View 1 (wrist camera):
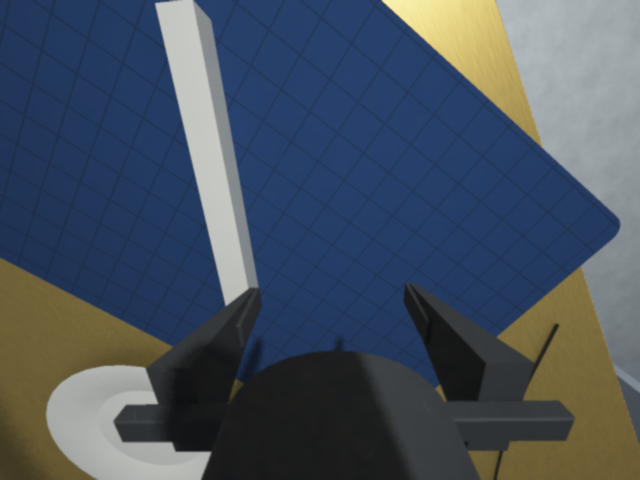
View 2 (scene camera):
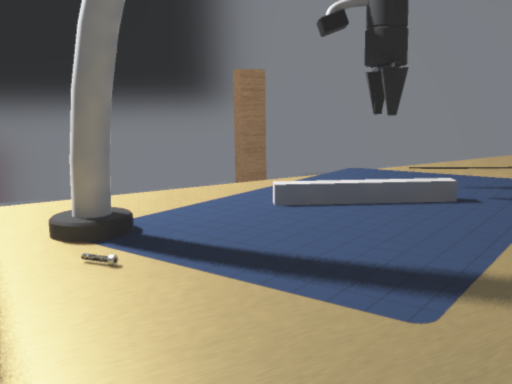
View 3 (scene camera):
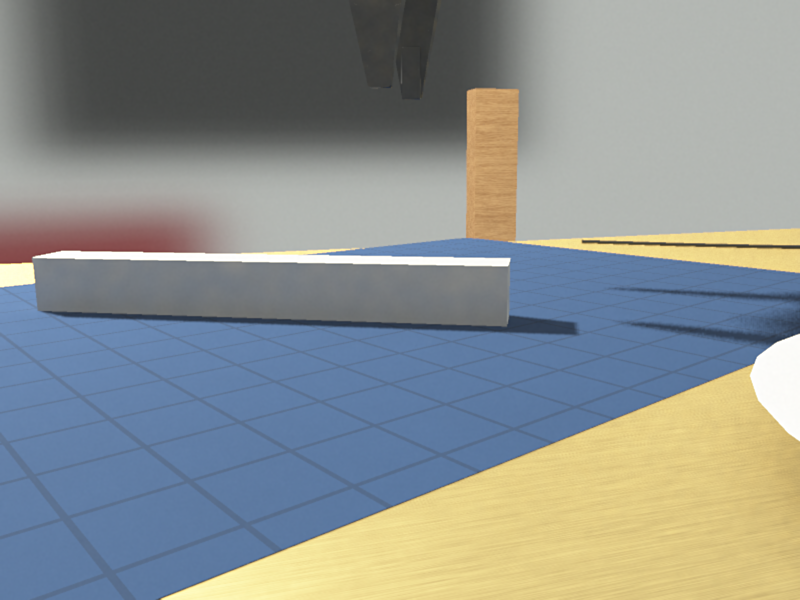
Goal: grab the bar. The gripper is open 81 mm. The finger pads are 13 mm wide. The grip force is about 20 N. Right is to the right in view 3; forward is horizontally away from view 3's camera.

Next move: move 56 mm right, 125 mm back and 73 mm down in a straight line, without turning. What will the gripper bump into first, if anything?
Nothing
